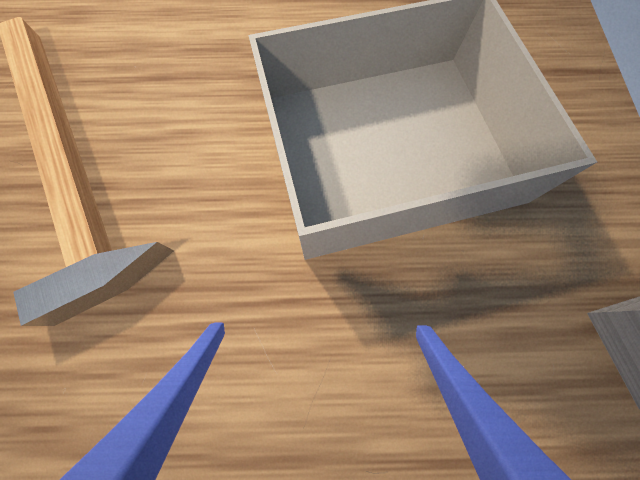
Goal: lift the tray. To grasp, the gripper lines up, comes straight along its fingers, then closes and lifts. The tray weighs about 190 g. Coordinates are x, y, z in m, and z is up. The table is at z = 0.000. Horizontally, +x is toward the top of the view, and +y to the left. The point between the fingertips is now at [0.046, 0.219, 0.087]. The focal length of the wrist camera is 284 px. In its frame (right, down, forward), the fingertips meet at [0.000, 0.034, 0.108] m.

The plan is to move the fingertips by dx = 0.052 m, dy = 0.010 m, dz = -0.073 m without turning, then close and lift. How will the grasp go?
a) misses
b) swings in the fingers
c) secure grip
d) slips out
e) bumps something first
d

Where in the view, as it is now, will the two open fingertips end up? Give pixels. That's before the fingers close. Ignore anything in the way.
[252, 247] and [359, 249]

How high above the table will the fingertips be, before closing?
0.014 m

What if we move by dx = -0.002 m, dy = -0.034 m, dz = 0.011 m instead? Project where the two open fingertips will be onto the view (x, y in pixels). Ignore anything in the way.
[312, 333] and [526, 336]
